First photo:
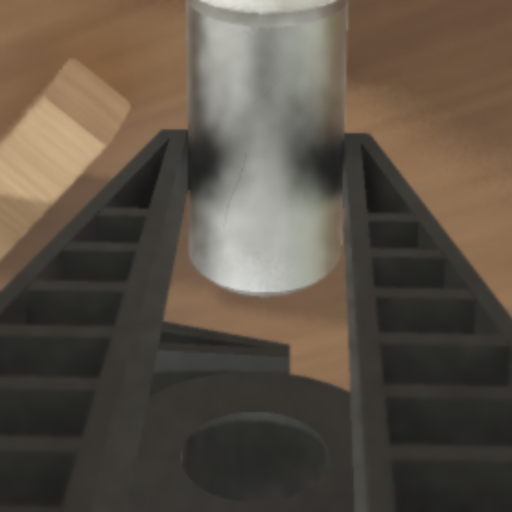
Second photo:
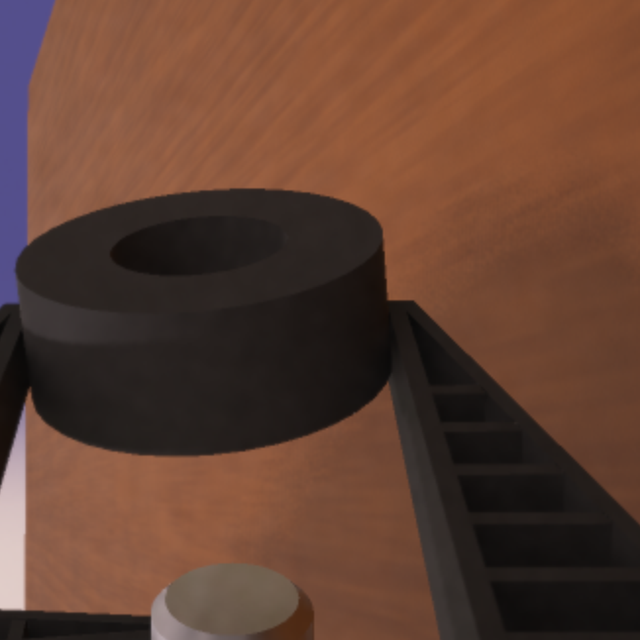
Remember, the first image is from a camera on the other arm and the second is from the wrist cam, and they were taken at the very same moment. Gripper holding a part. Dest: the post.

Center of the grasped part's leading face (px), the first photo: [254, 454]
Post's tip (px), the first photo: [264, 260]
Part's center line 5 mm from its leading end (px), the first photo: [254, 485]
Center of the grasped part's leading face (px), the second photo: [211, 374]
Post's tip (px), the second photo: [231, 597]
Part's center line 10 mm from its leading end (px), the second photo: [203, 296]
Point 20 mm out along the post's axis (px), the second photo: [229, 451]
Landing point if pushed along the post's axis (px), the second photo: [215, 602]
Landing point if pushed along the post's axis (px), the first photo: [256, 268]
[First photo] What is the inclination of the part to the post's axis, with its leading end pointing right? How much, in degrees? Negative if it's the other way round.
0
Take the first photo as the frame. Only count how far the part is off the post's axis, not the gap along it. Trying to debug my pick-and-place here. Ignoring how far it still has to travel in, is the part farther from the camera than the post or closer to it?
Closer
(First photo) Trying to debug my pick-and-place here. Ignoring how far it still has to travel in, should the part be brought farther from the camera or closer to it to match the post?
Farther
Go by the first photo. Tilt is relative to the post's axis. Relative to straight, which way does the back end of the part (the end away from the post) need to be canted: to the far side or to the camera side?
Far side
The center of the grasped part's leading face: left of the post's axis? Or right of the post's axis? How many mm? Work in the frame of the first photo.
1.2 mm left
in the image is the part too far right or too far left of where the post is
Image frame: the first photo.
too far left
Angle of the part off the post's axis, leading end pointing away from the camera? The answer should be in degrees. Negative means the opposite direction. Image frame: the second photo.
0
